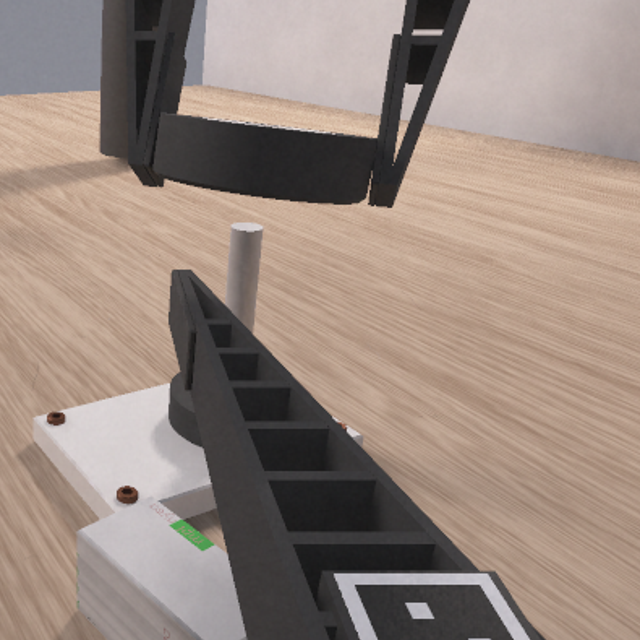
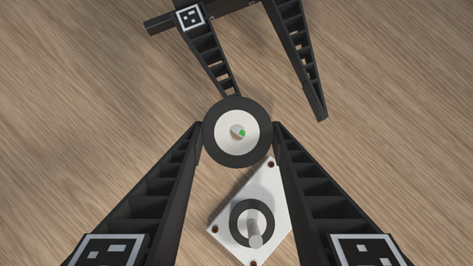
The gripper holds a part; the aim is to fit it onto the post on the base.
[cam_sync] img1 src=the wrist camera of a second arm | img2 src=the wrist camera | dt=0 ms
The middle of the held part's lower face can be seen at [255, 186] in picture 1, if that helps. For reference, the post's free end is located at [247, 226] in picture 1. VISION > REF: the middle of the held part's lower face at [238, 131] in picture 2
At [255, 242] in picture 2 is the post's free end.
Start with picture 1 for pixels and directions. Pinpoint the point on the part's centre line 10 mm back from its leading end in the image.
[265, 130]

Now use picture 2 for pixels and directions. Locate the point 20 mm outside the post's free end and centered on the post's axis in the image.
[258, 252]

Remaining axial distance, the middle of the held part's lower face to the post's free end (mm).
26.9 mm

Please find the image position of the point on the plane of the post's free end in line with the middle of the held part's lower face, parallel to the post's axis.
[238, 135]

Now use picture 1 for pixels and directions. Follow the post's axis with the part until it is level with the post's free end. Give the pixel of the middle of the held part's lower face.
[243, 322]

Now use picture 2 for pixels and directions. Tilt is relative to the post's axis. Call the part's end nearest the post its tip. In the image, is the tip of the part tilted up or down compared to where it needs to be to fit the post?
up

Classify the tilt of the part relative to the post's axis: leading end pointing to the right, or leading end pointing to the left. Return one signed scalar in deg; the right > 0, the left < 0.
4

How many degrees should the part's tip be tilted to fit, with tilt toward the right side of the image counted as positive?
-4°

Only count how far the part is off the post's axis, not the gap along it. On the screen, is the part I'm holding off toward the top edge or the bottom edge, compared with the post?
top
